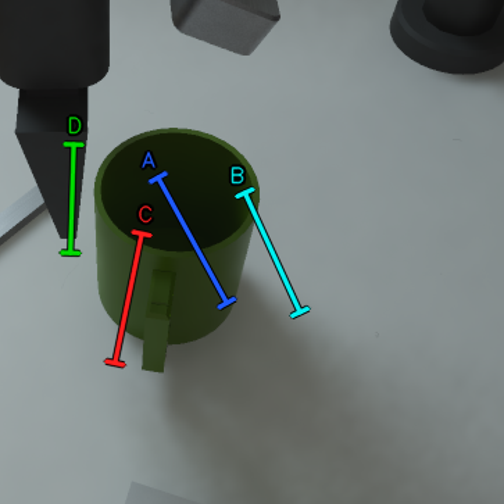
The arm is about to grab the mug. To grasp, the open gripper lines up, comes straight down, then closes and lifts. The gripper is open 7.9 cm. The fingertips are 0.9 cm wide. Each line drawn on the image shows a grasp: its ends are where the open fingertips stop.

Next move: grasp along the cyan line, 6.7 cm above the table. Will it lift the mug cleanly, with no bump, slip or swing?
No.
